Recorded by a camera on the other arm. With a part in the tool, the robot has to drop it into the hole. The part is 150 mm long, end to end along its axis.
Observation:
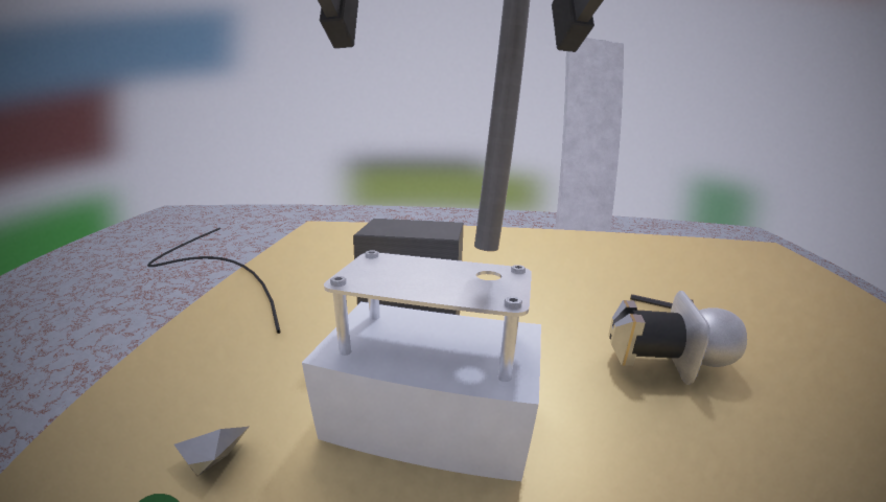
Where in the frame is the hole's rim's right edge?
(501, 276)

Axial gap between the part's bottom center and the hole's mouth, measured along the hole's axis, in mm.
11.2 mm

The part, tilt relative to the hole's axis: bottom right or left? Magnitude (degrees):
left, 5°

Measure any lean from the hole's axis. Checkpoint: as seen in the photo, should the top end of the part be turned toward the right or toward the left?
left

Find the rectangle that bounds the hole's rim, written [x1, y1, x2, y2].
[475, 270, 501, 280]

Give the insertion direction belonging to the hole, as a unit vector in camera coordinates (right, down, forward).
[-0.02, 0.95, 0.31]

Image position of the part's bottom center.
(486, 247)

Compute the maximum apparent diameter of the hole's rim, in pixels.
26 px

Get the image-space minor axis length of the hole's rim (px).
10 px

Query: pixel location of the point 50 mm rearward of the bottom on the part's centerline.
(503, 115)

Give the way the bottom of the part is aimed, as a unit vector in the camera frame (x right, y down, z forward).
[-0.10, 0.94, 0.33]

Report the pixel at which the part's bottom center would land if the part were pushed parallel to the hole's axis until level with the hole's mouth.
(484, 274)

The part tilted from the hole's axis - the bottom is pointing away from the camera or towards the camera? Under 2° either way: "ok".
ok

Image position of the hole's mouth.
(488, 275)

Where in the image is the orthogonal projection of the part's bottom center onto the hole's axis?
(490, 248)
